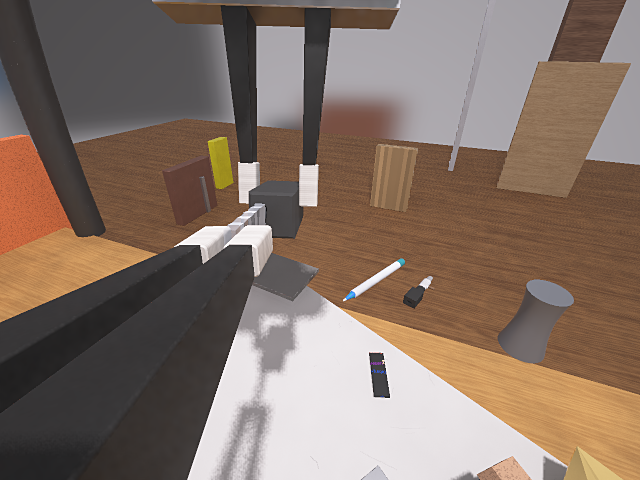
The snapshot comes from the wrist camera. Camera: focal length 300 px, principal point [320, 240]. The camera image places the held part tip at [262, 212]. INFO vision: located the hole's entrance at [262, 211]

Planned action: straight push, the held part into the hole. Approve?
Yes. It's lined up and straight, so slide it straight in.

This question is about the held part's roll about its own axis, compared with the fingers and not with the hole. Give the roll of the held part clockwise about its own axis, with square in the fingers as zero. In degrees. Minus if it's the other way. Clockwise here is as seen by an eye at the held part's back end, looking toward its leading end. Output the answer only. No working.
+3
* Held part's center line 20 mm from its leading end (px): [252, 222]
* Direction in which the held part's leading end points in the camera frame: [0.03, -0.29, 0.96]
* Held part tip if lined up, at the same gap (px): [262, 212]
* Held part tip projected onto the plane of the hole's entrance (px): [262, 212]
